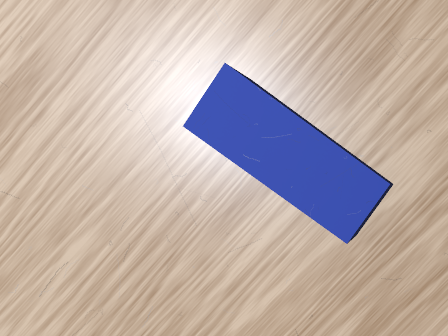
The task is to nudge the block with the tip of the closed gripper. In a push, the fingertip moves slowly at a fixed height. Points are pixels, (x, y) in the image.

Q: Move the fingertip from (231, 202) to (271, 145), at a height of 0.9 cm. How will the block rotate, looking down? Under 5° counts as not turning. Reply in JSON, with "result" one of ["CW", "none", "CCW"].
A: {"result": "CW"}
